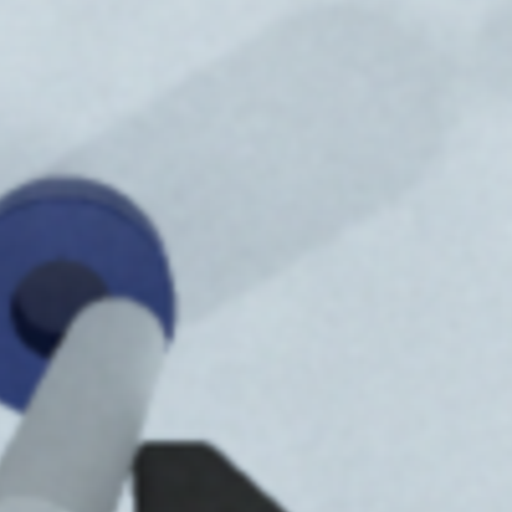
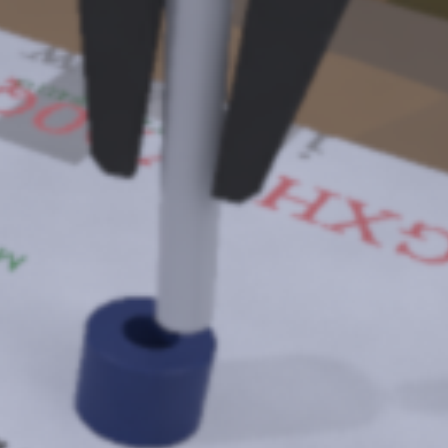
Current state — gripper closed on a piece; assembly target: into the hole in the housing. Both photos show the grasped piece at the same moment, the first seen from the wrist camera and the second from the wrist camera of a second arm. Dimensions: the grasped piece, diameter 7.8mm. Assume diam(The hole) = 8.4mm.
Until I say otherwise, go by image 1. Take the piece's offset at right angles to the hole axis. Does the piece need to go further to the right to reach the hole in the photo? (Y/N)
N
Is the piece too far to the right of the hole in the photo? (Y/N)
Y
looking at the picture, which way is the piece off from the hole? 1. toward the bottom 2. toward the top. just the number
1
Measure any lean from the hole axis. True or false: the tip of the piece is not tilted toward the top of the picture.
False
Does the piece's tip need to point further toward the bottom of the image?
Yes
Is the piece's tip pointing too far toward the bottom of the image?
No
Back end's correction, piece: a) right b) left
a
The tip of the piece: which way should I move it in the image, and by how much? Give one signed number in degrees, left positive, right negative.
7°
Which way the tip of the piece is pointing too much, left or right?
It points too much to the right.
